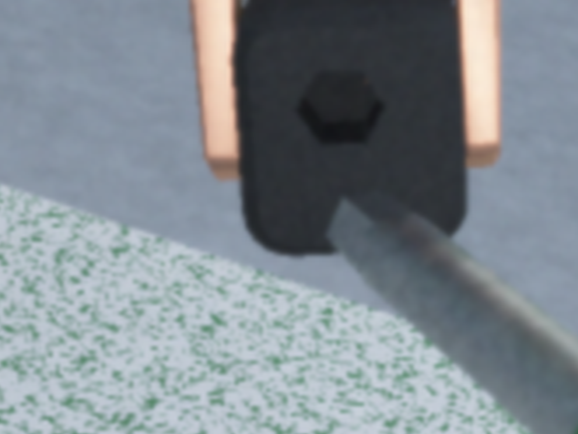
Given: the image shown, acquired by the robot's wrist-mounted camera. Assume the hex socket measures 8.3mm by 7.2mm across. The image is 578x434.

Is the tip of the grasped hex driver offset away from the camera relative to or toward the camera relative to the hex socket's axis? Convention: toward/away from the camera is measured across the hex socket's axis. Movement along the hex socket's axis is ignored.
Away
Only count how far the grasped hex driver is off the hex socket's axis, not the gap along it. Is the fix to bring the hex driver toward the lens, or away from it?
Toward the lens, 9.0 mm.
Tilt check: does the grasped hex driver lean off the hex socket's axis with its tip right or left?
Left
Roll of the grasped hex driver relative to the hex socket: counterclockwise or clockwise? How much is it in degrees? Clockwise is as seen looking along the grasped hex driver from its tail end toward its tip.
2° counterclockwise
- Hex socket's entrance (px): (340, 110)
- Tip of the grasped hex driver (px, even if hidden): (365, 226)
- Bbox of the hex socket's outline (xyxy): [298, 74, 381, 145]
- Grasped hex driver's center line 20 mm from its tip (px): (435, 284)
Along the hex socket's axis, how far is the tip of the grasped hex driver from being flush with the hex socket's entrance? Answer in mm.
Unclear from nearly end-on: probably 0 to 20 mm. A side view would help.
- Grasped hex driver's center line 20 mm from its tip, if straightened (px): (362, 292)
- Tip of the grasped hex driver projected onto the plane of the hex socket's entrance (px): (367, 198)
